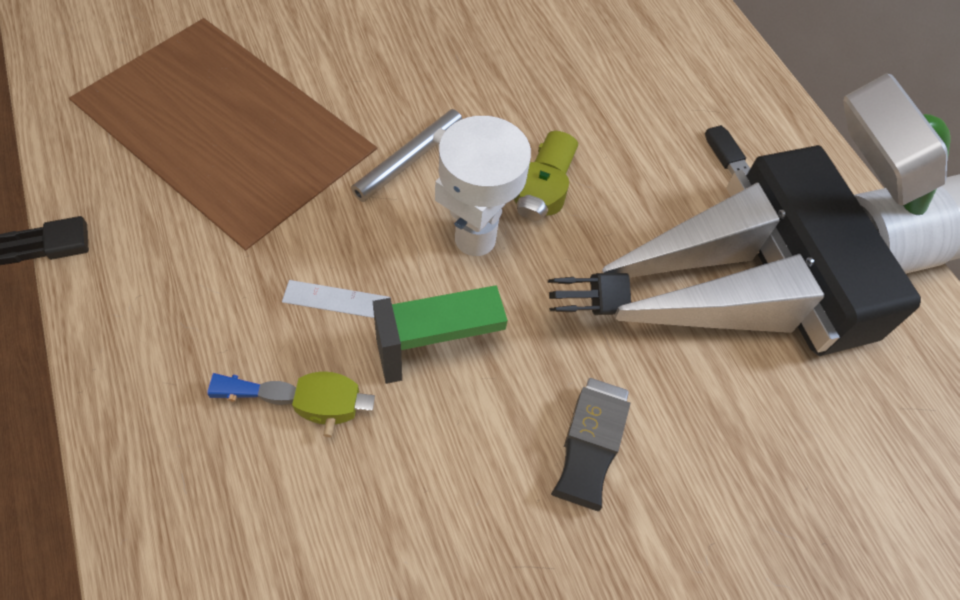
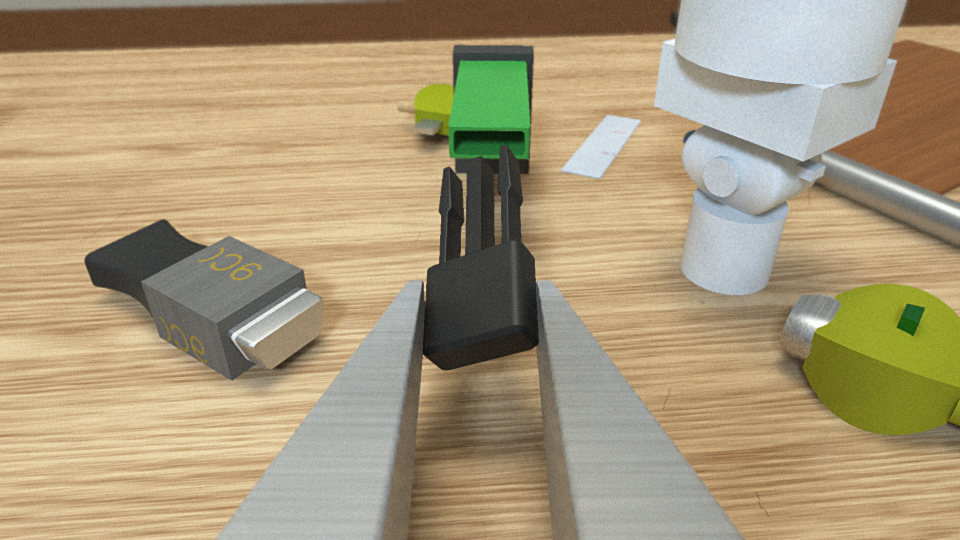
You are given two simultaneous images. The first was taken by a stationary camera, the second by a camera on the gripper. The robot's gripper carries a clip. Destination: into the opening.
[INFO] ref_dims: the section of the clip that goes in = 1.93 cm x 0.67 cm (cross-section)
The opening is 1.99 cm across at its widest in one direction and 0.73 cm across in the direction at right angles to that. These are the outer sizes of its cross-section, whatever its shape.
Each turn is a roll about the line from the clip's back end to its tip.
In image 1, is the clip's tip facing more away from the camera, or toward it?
toward

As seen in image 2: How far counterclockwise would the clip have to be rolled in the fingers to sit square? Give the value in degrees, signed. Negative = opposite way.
-28

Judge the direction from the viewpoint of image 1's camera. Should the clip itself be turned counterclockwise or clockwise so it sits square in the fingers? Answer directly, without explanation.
counterclockwise

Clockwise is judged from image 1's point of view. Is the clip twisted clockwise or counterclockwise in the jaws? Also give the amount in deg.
28 deg clockwise

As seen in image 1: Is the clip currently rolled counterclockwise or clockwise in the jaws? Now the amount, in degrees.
28 deg clockwise
